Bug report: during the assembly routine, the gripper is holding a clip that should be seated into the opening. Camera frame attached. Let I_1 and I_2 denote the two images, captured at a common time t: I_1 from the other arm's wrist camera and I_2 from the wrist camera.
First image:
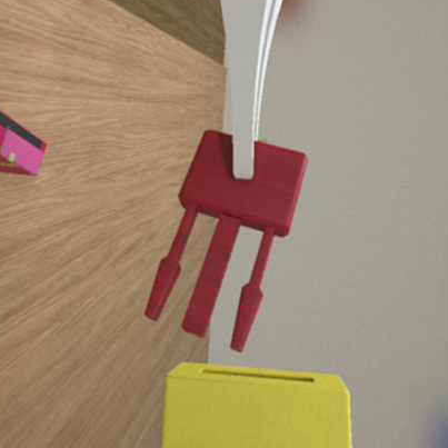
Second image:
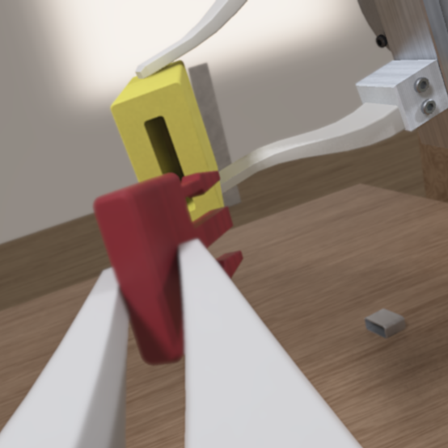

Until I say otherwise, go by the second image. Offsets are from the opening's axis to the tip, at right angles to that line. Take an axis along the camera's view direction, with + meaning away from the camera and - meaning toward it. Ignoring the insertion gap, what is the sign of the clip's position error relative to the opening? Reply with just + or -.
+

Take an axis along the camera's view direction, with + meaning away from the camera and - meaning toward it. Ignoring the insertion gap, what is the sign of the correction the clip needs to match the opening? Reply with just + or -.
-

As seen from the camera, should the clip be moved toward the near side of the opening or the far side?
near

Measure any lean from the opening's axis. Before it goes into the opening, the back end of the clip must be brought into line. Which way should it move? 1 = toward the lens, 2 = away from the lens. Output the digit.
2

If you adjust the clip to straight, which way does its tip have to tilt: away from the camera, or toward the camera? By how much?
Toward the camera, 10 degrees

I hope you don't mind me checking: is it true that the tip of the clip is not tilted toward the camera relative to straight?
Yes

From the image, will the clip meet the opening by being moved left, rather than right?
Yes

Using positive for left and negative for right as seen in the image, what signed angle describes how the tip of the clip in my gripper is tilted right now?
-19°

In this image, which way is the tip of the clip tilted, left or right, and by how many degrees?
Right, 19 degrees

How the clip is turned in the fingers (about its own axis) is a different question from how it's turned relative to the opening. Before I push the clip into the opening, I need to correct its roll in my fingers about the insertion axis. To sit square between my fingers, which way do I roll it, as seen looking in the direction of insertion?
Counterclockwise

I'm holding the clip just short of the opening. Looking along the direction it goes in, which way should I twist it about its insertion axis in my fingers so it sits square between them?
Counterclockwise
